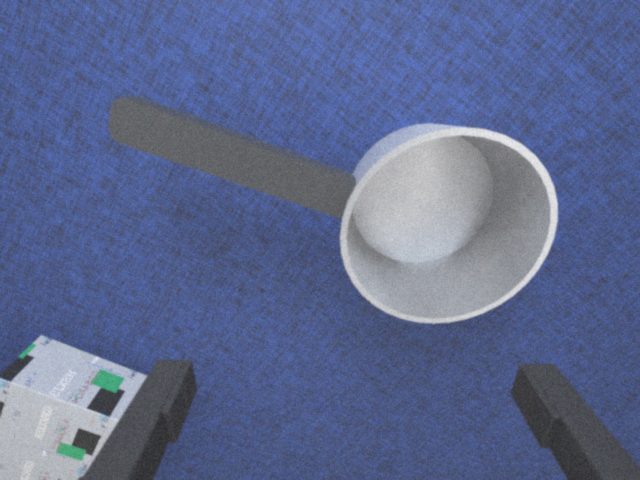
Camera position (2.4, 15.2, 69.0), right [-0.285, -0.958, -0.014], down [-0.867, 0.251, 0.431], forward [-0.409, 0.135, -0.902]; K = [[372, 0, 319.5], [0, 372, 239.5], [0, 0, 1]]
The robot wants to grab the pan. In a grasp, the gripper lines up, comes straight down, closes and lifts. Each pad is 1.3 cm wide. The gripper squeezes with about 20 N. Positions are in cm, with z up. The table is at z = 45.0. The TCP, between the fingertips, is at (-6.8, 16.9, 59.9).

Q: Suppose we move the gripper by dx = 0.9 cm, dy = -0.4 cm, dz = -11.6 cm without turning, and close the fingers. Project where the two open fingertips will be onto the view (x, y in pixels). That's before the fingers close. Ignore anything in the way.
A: (256, 216) and (430, 217)

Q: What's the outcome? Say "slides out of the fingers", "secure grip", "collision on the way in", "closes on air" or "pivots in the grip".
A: secure grip

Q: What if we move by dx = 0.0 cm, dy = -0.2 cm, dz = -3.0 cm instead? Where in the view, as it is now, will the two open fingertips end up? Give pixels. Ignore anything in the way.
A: (222, 316) and (483, 319)

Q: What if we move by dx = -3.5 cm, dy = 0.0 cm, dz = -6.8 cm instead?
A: (263, 326) and (460, 328)

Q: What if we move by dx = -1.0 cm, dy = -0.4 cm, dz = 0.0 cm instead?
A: (218, 392) and (528, 396)

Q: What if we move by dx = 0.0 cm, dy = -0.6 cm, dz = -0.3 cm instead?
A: (215, 364) and (529, 368)

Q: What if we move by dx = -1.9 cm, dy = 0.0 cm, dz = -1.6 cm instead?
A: (228, 380) and (499, 383)

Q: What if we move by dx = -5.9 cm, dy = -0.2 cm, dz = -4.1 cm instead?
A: (276, 397) and (489, 399)
